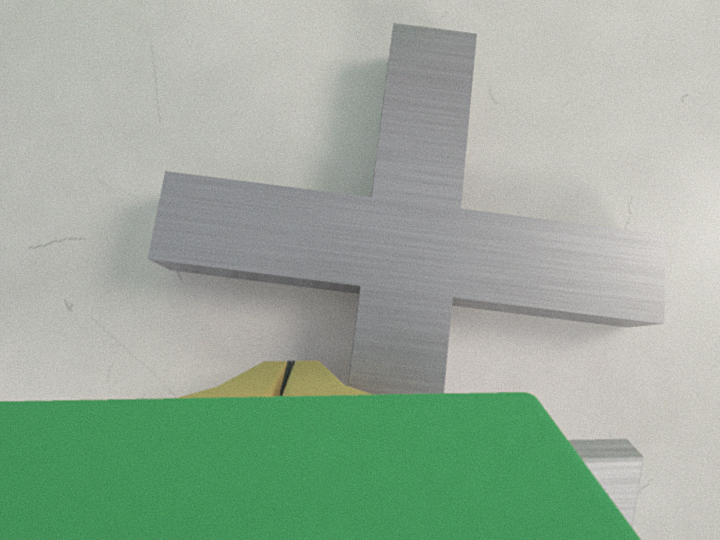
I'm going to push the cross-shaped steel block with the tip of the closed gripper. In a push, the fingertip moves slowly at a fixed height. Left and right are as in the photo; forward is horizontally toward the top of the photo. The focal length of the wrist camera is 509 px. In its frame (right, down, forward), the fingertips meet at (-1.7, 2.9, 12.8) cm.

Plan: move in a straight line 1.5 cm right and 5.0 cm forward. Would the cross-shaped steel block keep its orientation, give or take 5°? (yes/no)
no

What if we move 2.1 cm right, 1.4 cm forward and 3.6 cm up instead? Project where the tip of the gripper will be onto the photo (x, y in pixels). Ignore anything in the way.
(385, 320)
